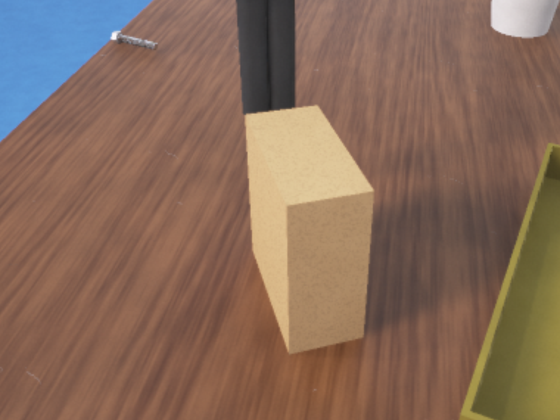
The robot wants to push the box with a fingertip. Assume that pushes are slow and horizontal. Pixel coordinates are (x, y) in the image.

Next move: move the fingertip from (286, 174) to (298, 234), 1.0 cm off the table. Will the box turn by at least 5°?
No
